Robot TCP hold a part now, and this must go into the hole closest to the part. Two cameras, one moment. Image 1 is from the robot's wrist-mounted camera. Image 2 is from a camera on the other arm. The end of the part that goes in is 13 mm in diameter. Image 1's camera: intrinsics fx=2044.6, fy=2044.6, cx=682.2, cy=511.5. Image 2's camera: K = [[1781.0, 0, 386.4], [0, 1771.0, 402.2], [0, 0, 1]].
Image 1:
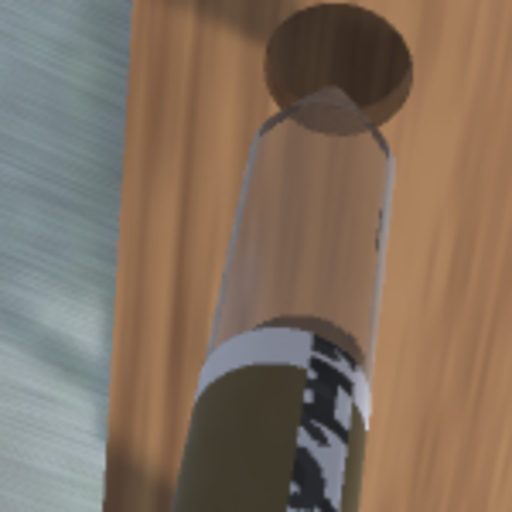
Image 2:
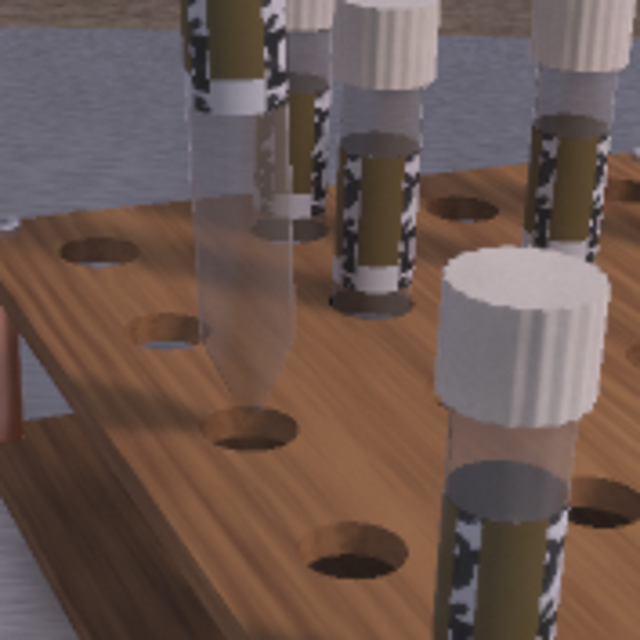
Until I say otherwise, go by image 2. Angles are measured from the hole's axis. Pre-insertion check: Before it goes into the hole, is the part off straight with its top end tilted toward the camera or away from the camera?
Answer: Its top end is tilted 2° toward the camera.
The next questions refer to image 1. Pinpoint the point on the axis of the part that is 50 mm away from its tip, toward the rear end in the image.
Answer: [278, 434]
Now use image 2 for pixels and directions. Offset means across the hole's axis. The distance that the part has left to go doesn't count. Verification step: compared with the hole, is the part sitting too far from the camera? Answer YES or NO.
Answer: NO
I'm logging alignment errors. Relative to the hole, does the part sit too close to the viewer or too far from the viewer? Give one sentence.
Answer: It sits too close to the viewer.
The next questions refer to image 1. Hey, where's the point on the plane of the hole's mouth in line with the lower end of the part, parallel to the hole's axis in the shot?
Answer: [332, 83]
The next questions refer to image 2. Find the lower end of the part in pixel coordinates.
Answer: [251, 409]
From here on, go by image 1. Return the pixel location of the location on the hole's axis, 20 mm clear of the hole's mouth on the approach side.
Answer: [336, 182]
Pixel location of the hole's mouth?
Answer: [338, 70]
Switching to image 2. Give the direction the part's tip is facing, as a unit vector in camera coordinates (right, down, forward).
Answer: [0.00, 0.88, 0.48]
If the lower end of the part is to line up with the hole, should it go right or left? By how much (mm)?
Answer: 0 mm
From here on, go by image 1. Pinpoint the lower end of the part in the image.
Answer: [332, 102]
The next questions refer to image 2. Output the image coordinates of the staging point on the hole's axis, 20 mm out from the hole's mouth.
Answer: [252, 298]
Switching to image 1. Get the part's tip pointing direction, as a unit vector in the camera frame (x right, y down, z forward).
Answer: [-0.05, -0.65, 0.76]
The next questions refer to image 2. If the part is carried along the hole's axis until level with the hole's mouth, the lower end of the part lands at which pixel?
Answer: [250, 432]
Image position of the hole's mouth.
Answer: [249, 428]
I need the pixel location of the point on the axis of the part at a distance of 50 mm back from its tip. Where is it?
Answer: [235, 63]
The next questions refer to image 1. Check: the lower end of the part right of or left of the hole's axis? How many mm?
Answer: Left, 1 mm
